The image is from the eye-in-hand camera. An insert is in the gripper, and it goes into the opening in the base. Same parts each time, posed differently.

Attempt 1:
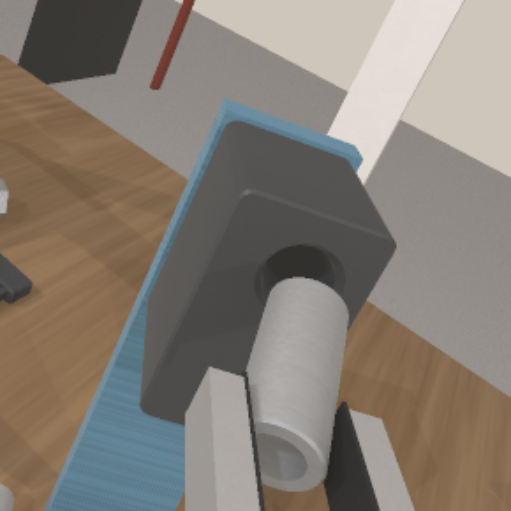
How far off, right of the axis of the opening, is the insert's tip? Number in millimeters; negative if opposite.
0
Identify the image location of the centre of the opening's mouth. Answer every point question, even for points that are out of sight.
(299, 282)
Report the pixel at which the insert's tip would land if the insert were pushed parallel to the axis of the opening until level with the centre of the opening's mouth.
(299, 281)

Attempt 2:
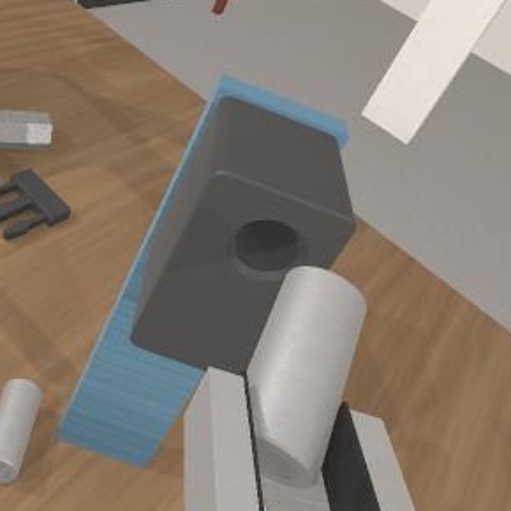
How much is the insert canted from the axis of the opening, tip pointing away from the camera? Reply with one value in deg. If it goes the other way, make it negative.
-11
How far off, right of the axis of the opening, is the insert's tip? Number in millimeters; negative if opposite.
11
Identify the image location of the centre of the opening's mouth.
(266, 250)
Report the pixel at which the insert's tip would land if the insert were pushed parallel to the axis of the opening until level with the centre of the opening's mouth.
(314, 215)

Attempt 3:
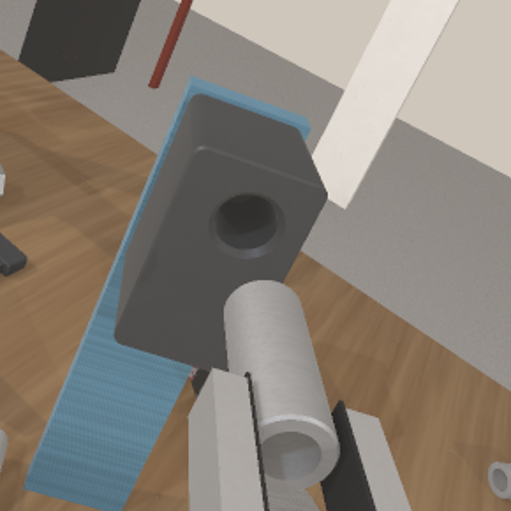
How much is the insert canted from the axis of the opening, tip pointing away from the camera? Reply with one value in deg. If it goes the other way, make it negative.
0
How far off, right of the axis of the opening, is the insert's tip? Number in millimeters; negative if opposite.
0
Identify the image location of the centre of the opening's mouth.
(247, 226)
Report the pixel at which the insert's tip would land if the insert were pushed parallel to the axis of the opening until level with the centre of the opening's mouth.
(247, 226)

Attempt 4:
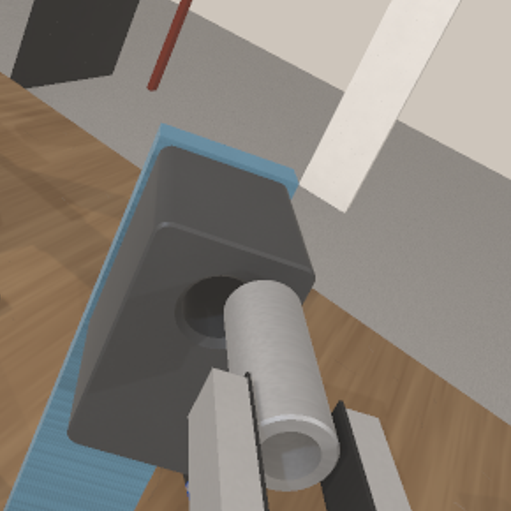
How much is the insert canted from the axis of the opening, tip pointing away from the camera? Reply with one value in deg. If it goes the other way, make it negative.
0
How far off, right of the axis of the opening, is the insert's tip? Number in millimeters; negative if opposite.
8
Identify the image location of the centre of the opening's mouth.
(220, 312)
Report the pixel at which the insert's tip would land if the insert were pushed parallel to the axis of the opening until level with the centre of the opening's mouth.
(259, 296)

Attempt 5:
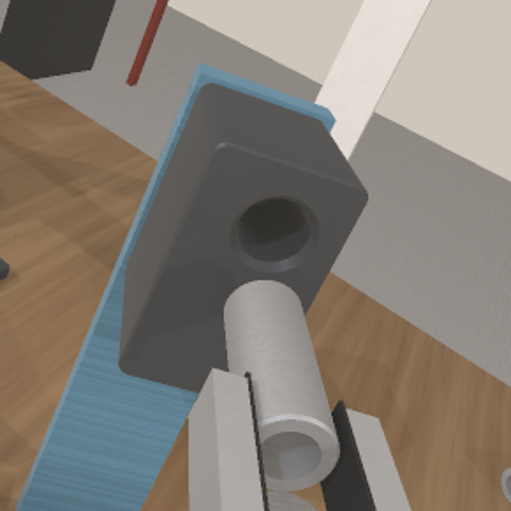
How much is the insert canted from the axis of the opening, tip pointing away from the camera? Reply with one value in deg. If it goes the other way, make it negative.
1
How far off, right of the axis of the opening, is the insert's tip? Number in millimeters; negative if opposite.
-6
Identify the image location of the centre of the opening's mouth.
(274, 234)
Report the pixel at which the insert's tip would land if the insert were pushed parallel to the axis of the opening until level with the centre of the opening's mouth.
(253, 275)

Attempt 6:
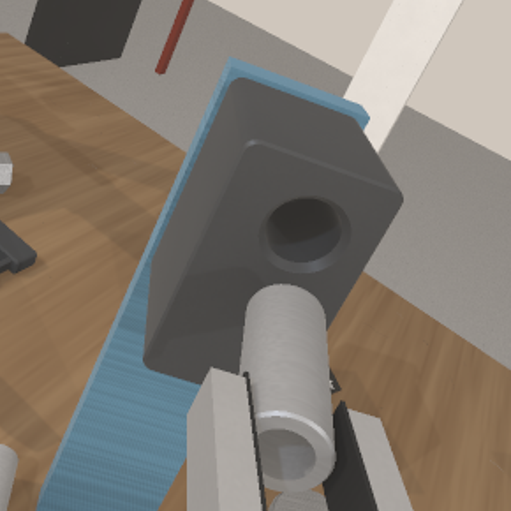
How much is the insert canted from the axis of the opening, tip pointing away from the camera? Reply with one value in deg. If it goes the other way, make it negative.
6
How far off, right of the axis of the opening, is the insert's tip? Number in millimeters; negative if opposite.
-8
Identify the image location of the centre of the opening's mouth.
(304, 235)
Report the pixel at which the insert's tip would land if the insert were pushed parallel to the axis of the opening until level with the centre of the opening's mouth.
(278, 286)

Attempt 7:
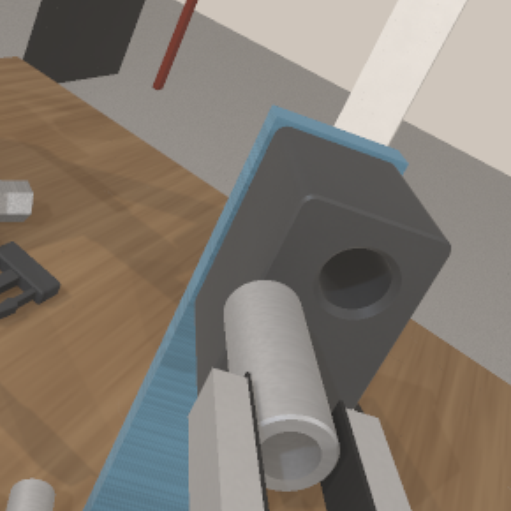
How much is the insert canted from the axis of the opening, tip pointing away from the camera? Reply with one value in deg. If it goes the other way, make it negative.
0
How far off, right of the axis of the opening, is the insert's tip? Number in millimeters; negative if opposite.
-20
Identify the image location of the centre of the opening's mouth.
(357, 283)
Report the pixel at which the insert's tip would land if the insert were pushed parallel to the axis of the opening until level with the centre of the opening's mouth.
(256, 278)

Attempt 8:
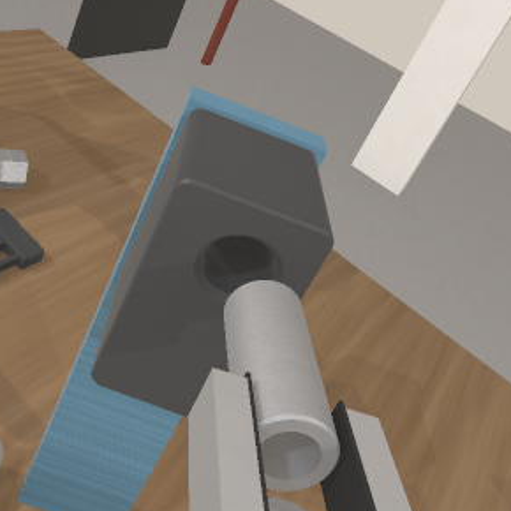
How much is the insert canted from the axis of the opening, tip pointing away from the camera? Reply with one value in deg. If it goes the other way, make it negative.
2
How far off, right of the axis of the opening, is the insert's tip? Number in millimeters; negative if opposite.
5
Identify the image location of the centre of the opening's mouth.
(238, 270)
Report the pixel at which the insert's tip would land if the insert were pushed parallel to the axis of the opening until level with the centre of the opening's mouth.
(261, 279)
